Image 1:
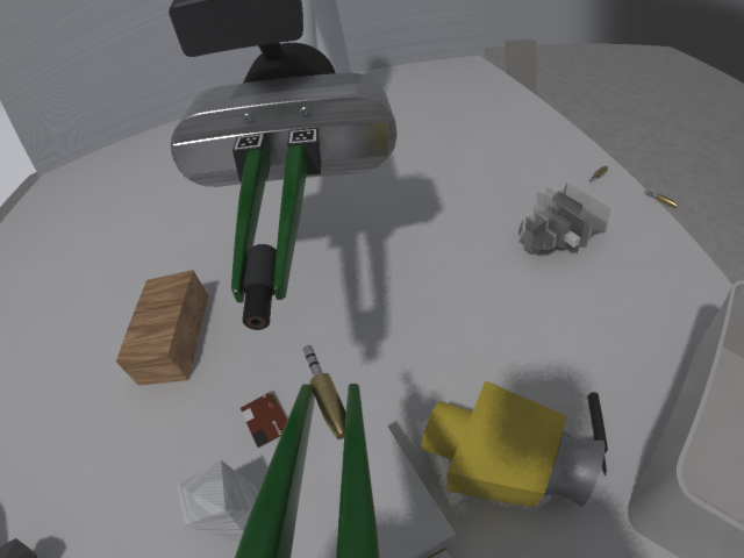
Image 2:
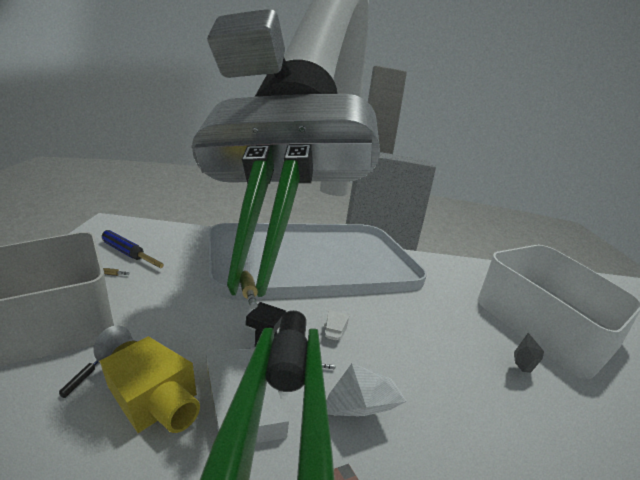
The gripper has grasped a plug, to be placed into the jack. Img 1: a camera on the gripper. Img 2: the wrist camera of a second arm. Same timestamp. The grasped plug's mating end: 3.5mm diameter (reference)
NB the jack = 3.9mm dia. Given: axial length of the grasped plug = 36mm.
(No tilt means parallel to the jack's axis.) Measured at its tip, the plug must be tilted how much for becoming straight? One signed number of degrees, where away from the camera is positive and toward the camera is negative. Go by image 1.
-4°

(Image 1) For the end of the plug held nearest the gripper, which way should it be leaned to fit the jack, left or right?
left

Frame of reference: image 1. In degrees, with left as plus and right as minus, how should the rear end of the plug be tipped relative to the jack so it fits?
+17°

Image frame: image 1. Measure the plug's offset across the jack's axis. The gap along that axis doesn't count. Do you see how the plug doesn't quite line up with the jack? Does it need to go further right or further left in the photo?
It needs to go further left.

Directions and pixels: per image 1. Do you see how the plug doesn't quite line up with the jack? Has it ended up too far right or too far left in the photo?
It's ended up too far right.
